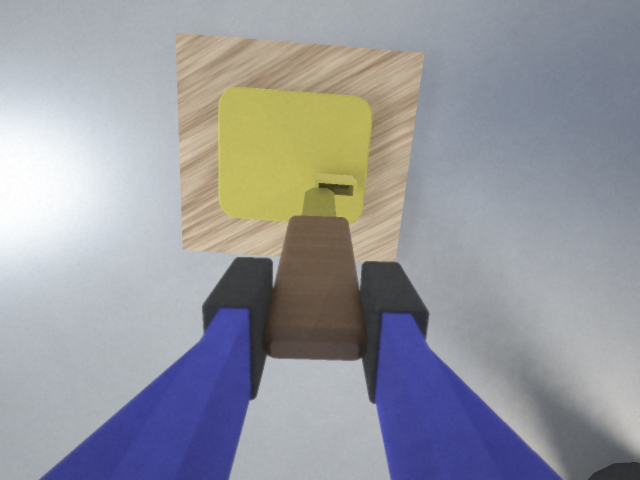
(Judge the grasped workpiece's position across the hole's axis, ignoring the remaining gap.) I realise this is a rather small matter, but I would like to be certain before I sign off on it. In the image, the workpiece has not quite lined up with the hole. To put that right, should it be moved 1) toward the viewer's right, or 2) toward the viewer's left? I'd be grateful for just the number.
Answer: 1
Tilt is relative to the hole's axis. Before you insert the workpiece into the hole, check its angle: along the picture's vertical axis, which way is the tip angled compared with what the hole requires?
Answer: Up
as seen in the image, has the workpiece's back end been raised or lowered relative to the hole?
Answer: it's been lowered.
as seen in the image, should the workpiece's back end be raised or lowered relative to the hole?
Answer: it should be raised.
